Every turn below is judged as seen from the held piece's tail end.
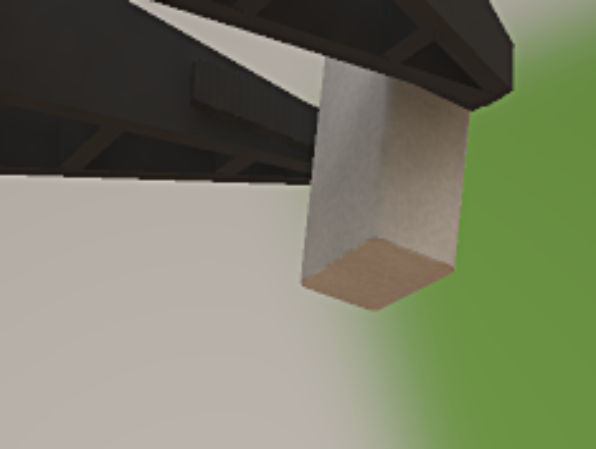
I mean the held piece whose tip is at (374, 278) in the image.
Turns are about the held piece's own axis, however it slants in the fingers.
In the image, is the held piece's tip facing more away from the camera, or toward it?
toward
